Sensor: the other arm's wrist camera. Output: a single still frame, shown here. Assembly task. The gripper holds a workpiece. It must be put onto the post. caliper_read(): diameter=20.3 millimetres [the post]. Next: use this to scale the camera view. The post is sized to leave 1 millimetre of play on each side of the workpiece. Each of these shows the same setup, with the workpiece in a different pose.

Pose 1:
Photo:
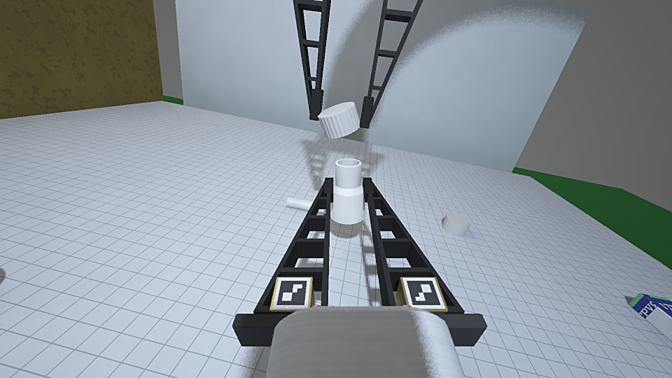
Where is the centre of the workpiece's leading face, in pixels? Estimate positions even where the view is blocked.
[342, 130]
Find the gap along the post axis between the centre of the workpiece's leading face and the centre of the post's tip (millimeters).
25 mm

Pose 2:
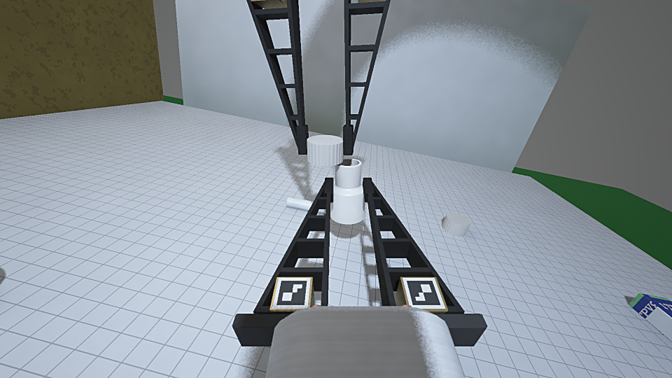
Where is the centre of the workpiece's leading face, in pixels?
[325, 159]
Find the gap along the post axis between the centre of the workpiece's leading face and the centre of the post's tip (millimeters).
3 mm

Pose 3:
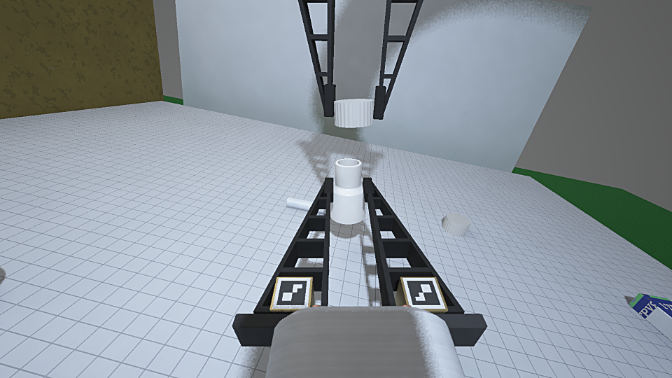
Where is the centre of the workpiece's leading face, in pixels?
[353, 123]
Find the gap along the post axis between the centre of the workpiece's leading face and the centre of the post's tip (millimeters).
31 mm

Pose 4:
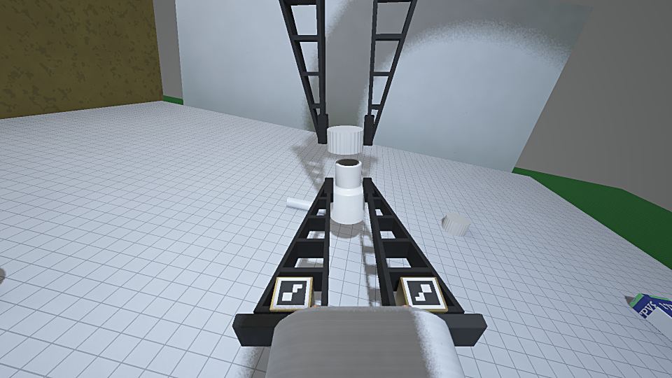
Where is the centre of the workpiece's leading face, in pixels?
[345, 149]
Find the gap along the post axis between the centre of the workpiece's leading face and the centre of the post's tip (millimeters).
10 mm

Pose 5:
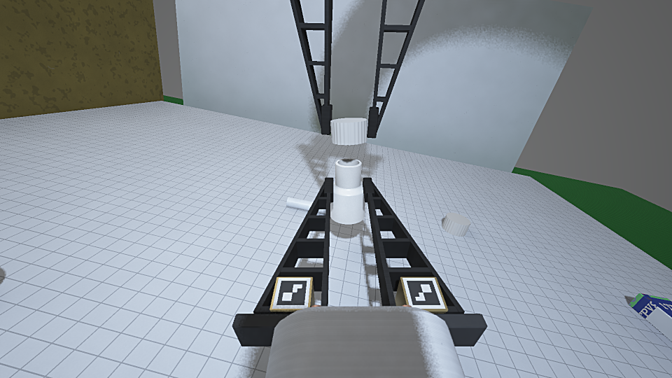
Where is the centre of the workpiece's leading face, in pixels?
[349, 141]
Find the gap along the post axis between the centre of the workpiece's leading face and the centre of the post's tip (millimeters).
16 mm

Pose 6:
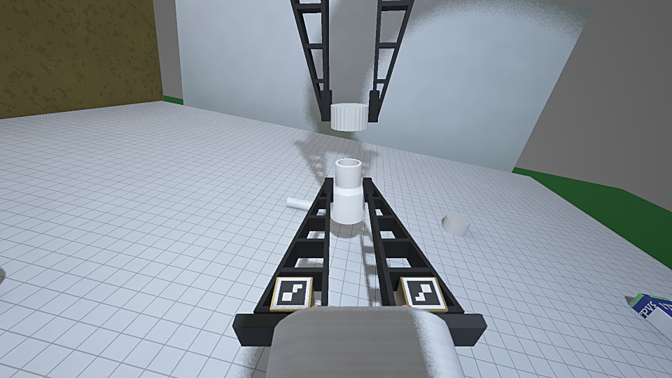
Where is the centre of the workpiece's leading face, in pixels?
[349, 127]
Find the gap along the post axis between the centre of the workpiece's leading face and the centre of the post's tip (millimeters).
27 mm

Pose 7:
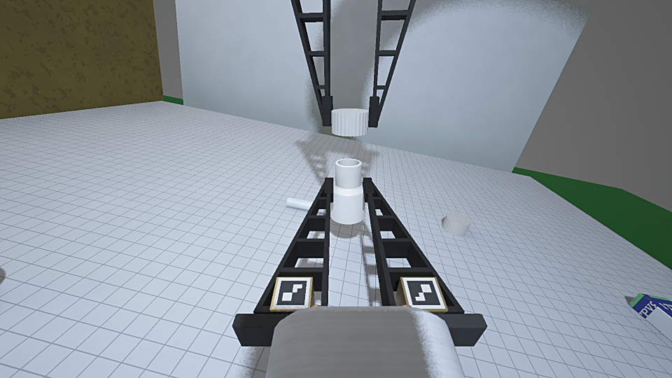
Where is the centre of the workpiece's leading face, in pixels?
[349, 132]
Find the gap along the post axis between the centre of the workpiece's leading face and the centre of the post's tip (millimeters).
23 mm

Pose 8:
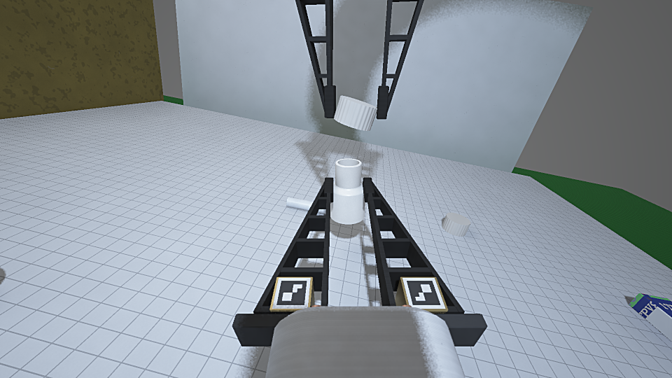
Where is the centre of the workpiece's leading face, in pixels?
[352, 124]
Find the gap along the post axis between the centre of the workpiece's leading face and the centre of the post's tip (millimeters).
30 mm
